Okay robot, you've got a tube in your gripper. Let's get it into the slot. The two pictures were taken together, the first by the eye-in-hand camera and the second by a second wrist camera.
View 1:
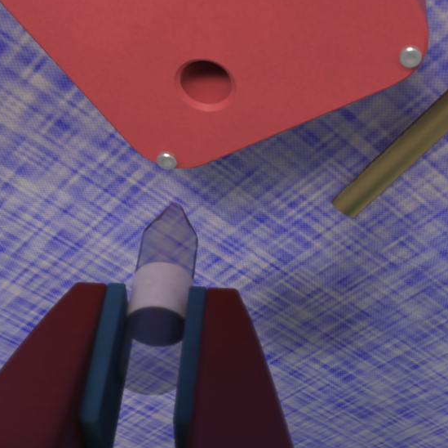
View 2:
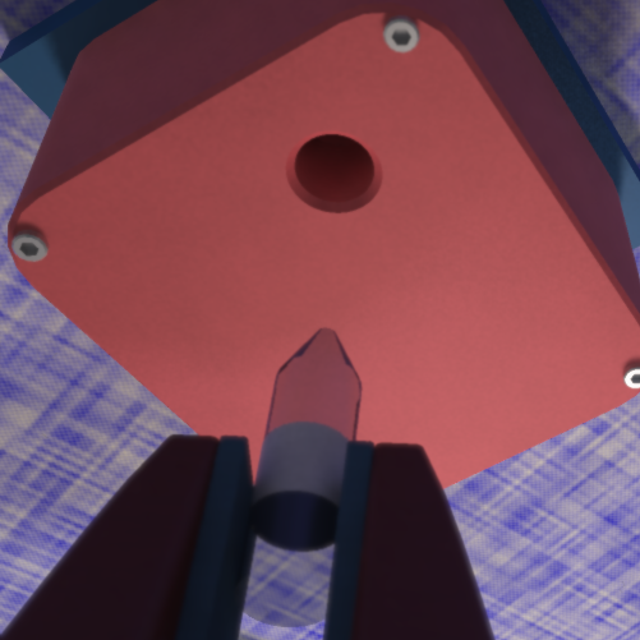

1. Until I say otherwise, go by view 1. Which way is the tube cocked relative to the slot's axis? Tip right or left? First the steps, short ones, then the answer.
Tip at (175, 207)
30 mm back along its center line: (153, 345)
If it were straight, that would be at (141, 351)
The difference has a component of 11.2 px right
At about 7.21 px/mm, that's 11.2 / 7.21 = 1.6 mm
Its tail end leans asin(1.6 / 30) = 3° that way, so its tip points left
Answer: left
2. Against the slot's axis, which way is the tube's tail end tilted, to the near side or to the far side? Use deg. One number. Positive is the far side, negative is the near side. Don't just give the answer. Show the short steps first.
Tip at (175, 207)
30 mm back along its center line: (153, 345)
If it were straight, that would be at (141, 351)
The difference has a component of 7.7 px to the near side
At about 4.06 px/mm, that's 7.7 / 4.06 = 1.9 mm
Its tail end leans asin(1.9 / 30) = 4° that way, so its tip points to the far side
Answer: -4
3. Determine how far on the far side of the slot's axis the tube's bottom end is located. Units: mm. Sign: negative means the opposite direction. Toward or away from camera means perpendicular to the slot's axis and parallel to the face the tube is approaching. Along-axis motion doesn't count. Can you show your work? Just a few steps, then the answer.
View 1: tip at (175, 207), slot at (205, 85)
View 2: tip at (326, 335), slot at (334, 173)
Let g be the gap along the axis, d the offset away from view 1's camera, and s the offset to the right in view 1
s ≈ -0.2 mm
In view 1 it looks 20.9 mm out along the axis: 0.59 g + 0.81 d = 20.9
In view 2 it looks 17.6 mm out along the axis: 0.52 g - 0.85 d - 0.11 s = 17.6
Solving: g = 34.7 mm, d = 0.5 mm
Answer: 0.5
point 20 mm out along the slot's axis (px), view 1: (190, 149)
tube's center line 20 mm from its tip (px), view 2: (305, 470)
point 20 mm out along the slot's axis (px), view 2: (328, 261)
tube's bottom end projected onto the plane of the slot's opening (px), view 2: (336, 169)
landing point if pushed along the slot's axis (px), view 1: (204, 88)
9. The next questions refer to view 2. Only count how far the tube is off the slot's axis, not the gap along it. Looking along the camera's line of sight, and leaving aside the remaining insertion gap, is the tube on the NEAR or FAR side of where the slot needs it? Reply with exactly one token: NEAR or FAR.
NEAR
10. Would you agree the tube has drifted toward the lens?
Yes
